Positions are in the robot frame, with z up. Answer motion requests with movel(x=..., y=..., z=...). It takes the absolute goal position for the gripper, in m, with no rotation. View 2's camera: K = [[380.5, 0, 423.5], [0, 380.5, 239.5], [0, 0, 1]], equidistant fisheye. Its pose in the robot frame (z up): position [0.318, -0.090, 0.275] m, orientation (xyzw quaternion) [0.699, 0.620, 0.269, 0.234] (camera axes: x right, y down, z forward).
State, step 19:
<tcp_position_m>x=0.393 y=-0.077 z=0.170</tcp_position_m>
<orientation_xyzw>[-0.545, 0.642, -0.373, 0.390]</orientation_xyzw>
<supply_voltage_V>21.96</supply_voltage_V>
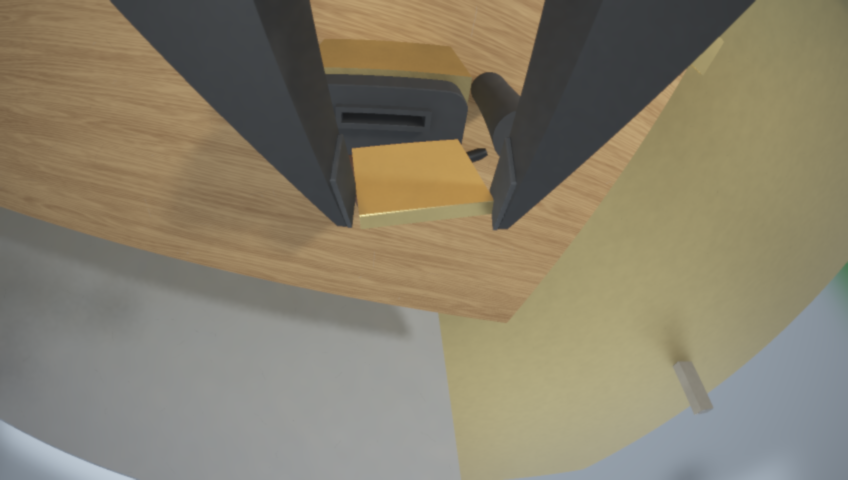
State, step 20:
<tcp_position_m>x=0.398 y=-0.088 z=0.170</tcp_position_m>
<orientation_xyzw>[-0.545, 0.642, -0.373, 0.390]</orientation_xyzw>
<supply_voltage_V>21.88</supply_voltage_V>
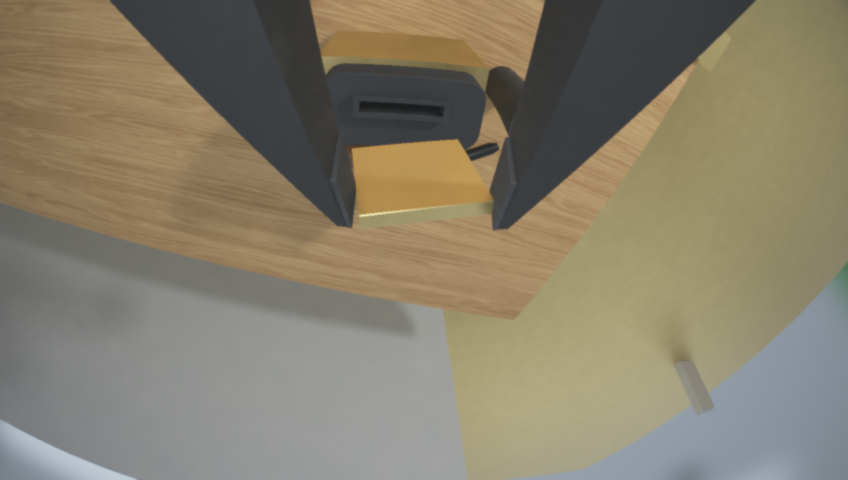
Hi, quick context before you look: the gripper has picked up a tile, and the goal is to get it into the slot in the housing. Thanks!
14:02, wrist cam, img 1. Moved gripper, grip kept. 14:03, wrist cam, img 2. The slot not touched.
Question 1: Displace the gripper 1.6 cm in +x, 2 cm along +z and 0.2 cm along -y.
movel(x=0.414, y=-0.090, z=0.190)
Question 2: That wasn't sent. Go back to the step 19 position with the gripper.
movel(x=0.393, y=-0.077, z=0.170)
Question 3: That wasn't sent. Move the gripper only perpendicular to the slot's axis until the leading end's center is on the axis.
movel(x=0.399, y=-0.088, z=0.170)
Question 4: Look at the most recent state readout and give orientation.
[-0.545, 0.642, -0.373, 0.390]
